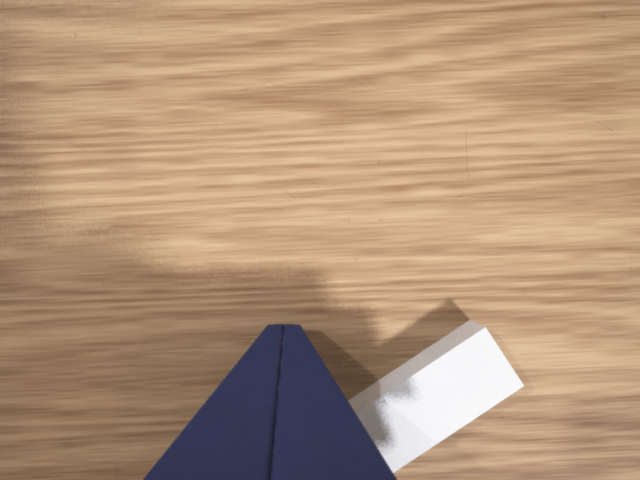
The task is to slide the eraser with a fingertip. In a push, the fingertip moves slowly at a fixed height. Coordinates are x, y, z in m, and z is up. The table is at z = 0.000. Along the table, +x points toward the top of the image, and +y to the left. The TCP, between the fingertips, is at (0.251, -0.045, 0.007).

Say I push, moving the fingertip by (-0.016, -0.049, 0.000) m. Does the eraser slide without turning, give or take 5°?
No.
